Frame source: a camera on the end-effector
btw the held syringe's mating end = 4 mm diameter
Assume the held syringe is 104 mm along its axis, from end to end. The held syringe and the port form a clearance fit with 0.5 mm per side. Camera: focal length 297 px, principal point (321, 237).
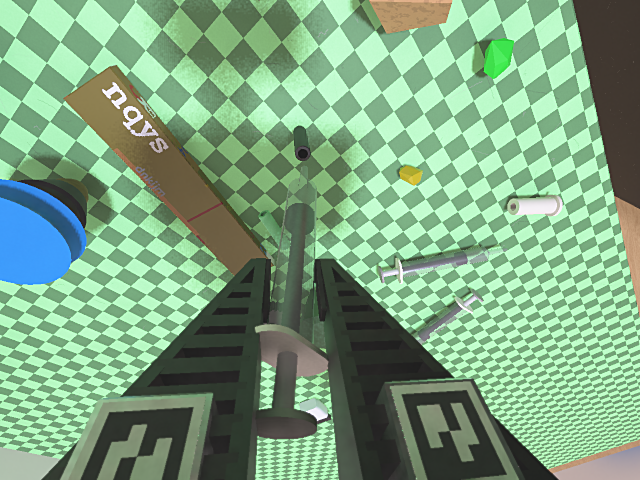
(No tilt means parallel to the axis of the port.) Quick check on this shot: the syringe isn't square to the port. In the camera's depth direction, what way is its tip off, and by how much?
Toward the camera, 6°

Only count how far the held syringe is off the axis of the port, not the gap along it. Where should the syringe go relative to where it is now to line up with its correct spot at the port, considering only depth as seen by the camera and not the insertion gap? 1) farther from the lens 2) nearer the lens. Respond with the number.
2

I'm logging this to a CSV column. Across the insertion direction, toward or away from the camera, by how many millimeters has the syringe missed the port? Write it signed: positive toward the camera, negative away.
-1

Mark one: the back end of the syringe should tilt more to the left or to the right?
right

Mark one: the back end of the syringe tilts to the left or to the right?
left

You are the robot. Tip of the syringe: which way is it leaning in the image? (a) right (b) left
a
